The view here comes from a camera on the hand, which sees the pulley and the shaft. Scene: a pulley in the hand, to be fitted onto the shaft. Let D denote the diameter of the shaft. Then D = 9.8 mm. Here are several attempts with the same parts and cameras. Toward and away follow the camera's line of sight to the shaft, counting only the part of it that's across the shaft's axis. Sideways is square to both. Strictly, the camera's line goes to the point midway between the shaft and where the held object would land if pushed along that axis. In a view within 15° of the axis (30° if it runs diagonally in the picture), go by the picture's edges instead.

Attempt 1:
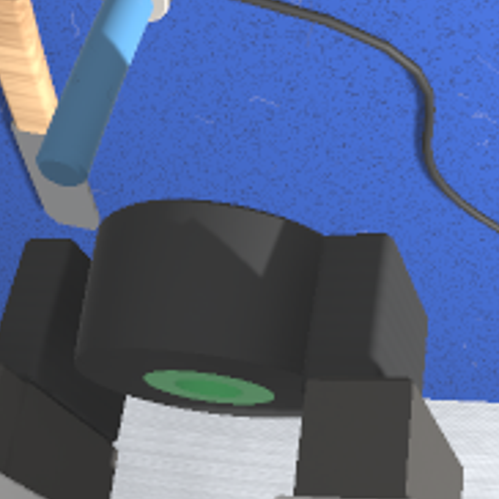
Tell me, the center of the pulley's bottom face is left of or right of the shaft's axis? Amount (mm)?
right, 30.3 mm
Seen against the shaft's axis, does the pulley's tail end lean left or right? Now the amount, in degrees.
right, 4.9 deg
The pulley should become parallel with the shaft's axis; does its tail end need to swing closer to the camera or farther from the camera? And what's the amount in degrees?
closer, 5.0 deg
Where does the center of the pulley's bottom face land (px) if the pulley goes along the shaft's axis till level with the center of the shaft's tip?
(239, 198)

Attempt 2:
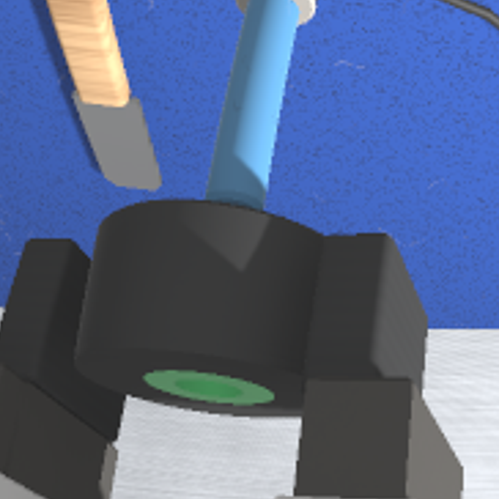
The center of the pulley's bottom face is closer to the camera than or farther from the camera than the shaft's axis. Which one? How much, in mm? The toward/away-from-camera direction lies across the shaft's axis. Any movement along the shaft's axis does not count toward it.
0.0 mm
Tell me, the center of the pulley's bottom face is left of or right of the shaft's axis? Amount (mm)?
0.0 mm
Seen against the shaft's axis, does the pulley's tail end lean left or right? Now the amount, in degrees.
0.0 deg
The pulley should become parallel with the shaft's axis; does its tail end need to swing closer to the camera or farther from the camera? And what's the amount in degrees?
0.0 deg
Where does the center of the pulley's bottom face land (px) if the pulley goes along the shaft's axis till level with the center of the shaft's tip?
(233, 209)

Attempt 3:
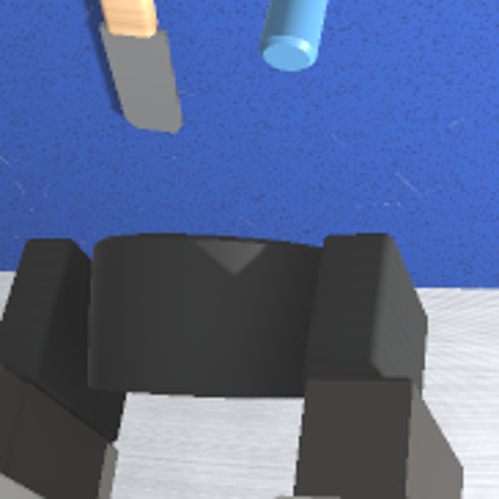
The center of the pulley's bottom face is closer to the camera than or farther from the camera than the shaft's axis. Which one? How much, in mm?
farther, 7.5 mm
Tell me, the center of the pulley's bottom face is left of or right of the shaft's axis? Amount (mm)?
left, 4.4 mm
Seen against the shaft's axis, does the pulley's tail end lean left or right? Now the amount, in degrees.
right, 5.8 deg
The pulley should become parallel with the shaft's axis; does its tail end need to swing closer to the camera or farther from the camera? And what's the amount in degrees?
closer, 13.8 deg
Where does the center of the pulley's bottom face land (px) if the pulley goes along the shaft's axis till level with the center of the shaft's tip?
(256, 76)

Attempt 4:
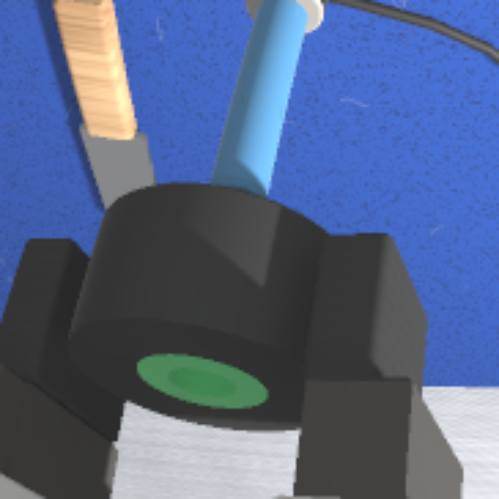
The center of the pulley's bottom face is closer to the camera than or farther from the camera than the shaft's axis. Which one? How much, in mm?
0.0 mm
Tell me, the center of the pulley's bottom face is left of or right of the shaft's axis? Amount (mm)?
right, 0.4 mm
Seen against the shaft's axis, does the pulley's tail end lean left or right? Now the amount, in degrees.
left, 1.5 deg
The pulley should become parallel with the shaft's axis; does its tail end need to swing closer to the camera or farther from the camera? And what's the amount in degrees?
farther, 2.7 deg
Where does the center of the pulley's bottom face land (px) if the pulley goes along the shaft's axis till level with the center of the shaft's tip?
(239, 198)

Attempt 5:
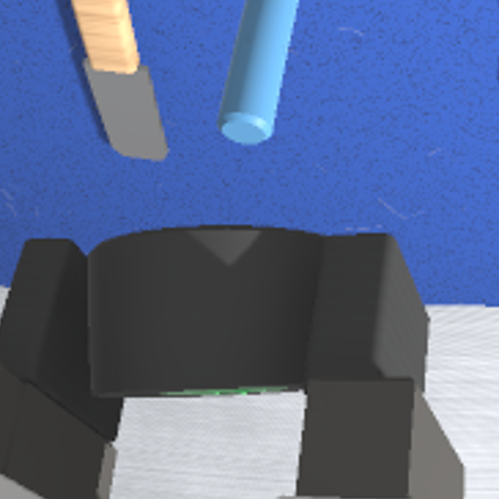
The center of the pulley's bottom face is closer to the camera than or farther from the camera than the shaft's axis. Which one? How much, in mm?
closer, 4.3 mm
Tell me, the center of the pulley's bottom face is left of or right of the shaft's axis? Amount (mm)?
left, 0.8 mm
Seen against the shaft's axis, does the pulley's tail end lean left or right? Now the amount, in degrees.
right, 10.4 deg
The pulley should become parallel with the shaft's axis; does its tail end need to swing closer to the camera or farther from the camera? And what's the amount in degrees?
closer, 9.2 deg
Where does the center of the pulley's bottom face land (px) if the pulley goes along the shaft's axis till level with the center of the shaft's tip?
(241, 120)

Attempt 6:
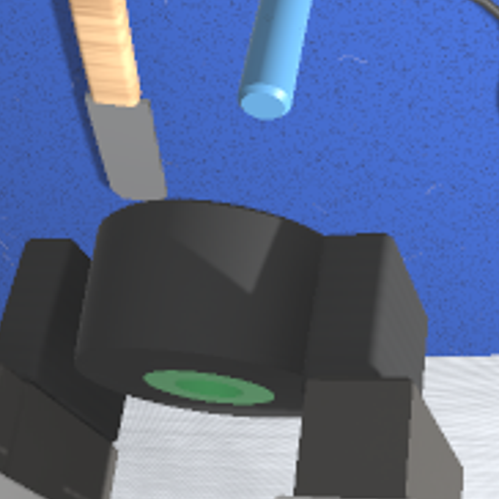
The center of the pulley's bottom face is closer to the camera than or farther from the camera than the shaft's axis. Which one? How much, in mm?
closer, 0.5 mm
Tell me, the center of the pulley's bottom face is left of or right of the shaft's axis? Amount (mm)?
left, 1.8 mm
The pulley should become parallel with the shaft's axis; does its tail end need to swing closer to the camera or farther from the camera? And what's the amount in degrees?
closer, 5.5 deg
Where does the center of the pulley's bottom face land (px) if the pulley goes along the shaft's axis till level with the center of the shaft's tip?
(253, 102)

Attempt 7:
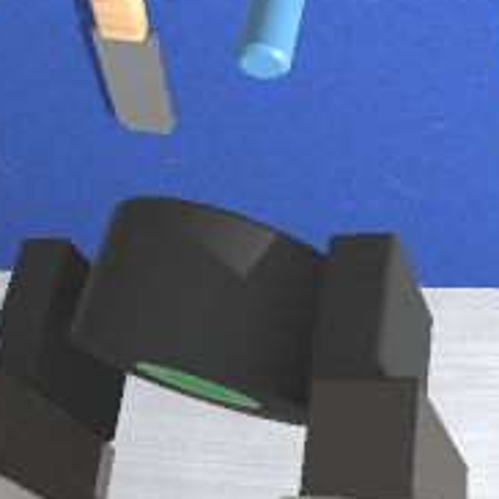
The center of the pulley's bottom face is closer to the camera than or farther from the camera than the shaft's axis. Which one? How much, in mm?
farther, 1.9 mm
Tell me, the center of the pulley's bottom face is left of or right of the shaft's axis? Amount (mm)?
right, 1.7 mm
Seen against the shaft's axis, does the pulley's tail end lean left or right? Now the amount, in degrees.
left, 9.9 deg
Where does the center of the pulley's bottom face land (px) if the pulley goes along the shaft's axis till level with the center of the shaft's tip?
(269, 73)

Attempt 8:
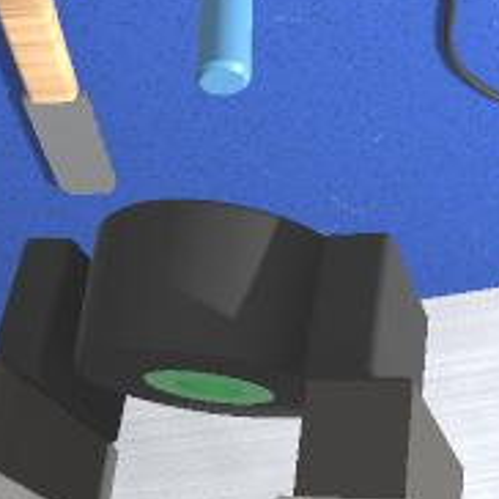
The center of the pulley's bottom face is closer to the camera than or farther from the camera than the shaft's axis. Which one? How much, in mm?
farther, 1.5 mm
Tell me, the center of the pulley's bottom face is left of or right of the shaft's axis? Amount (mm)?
right, 0.5 mm
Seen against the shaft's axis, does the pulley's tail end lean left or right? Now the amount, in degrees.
left, 10.1 deg
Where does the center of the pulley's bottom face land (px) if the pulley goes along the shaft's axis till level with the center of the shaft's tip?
(225, 87)
